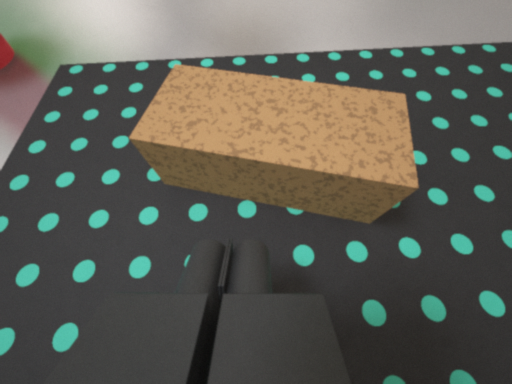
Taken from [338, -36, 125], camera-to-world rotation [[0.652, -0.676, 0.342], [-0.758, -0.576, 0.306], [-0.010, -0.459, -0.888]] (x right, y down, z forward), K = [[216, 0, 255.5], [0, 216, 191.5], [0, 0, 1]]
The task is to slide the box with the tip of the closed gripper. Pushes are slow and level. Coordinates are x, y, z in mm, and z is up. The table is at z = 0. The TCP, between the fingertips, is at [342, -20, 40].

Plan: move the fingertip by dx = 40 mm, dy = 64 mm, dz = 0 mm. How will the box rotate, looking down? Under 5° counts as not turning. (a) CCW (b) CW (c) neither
b
